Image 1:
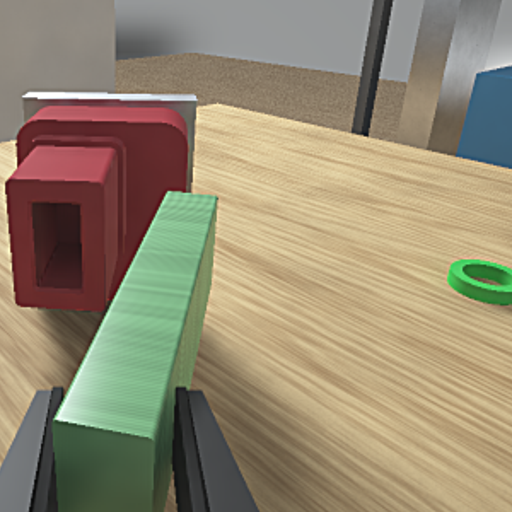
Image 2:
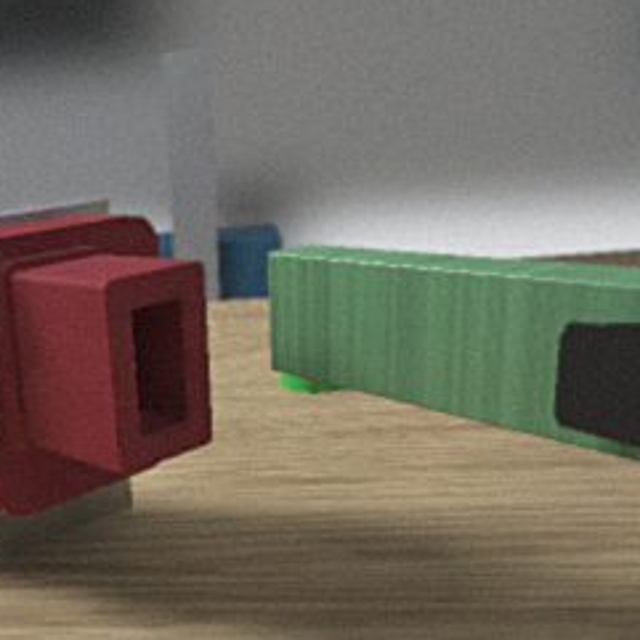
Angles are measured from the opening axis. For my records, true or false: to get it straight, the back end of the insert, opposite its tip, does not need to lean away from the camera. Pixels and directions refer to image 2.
False

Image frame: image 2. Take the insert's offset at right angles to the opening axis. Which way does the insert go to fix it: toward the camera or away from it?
Toward the camera, 33 mm.

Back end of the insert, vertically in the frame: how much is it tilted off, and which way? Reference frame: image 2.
3°, down

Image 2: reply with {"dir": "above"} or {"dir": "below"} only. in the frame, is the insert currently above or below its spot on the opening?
{"dir": "above"}

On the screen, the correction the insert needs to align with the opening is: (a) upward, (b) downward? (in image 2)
(b) downward
